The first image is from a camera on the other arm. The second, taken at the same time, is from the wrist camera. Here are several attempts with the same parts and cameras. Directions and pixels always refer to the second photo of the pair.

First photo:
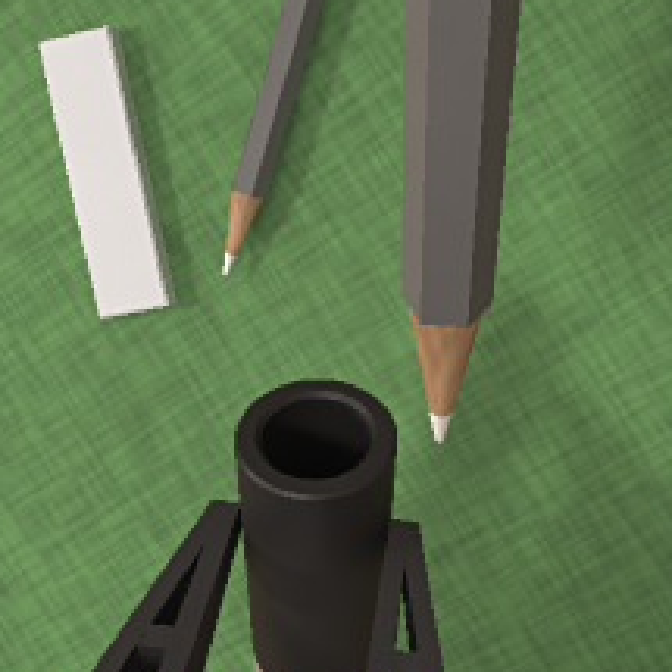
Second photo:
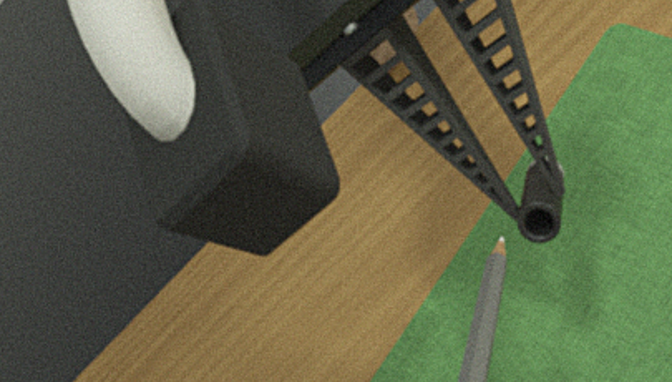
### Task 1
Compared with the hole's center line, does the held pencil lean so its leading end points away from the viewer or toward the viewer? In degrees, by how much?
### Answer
away, 3°
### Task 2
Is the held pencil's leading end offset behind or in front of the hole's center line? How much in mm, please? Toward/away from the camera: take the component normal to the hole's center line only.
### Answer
behind, 5.6 mm
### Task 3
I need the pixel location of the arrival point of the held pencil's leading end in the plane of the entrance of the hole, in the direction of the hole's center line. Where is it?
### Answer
(503, 229)

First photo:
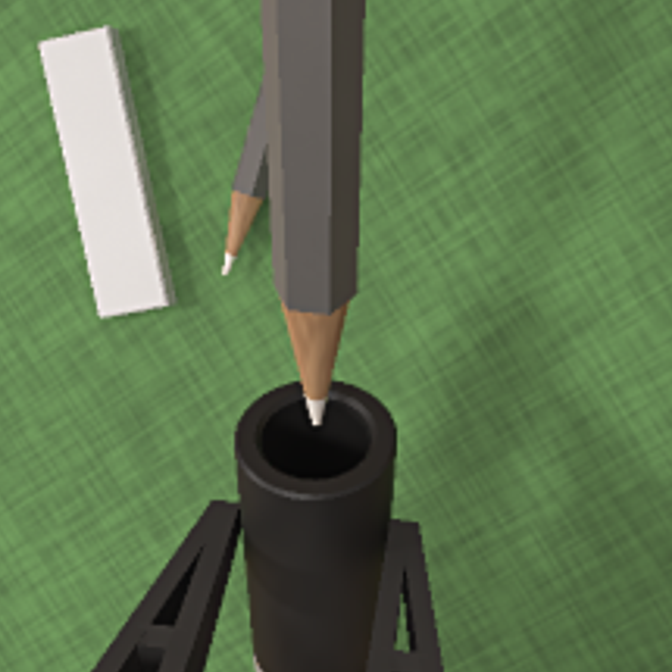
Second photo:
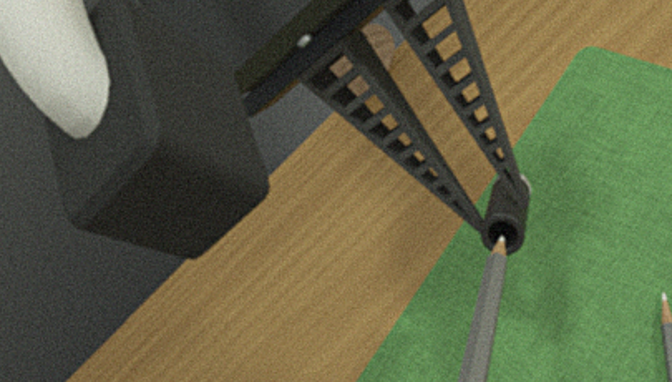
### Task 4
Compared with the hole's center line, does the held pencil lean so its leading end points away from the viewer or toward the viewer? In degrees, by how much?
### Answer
0°
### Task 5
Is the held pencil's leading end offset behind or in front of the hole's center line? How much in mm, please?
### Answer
0.0 mm
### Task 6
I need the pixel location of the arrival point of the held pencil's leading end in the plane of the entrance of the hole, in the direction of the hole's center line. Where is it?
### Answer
(502, 236)
